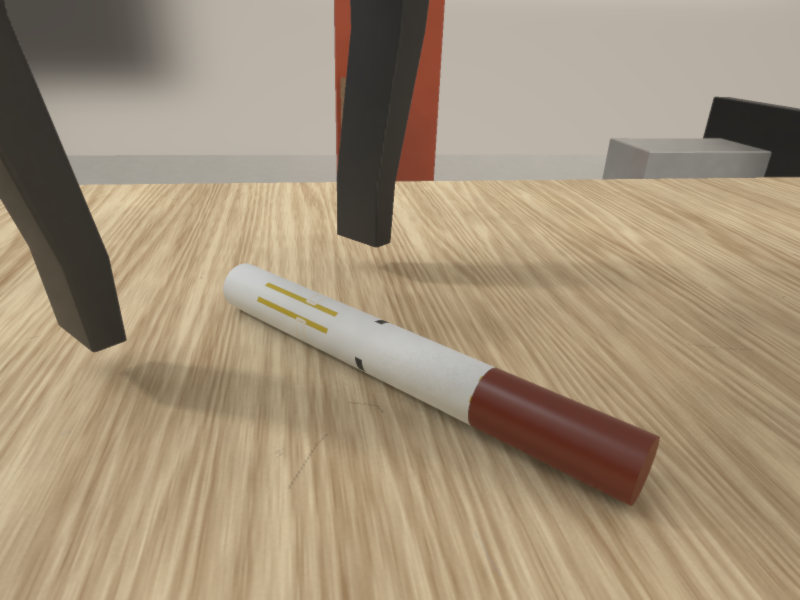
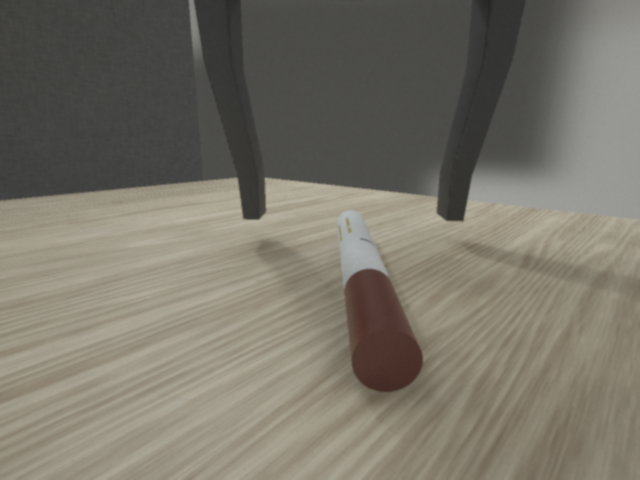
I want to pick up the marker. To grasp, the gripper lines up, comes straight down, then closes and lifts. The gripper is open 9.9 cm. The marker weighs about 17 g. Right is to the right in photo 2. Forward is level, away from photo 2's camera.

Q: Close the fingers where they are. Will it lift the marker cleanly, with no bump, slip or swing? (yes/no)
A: no
